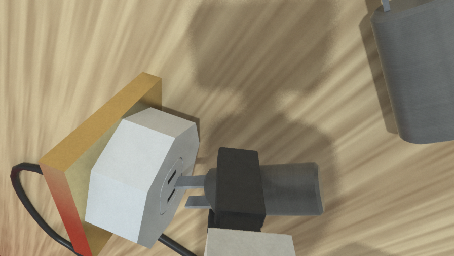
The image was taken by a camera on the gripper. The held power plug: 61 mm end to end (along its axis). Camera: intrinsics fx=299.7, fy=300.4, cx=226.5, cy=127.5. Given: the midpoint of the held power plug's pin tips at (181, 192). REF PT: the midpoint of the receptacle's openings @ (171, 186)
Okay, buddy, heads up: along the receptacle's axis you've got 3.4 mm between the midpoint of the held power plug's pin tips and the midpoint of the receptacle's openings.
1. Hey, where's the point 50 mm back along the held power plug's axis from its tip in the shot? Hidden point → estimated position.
(292, 189)
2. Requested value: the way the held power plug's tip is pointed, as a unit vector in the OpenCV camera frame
[-0.93, 0.10, 0.36]
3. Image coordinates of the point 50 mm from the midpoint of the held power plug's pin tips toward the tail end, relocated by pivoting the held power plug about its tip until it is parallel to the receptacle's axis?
(288, 234)
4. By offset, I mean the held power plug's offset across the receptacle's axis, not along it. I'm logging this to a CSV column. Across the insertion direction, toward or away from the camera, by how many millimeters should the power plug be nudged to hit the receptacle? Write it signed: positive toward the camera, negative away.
8
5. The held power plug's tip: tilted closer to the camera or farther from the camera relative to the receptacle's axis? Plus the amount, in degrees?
Farther, 20°
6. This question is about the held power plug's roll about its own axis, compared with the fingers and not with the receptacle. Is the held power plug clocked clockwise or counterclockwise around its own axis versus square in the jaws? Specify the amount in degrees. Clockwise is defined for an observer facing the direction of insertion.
Counterclockwise, 6°
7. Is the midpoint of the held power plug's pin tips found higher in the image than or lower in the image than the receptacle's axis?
Lower
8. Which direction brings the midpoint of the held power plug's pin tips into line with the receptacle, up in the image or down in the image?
Up
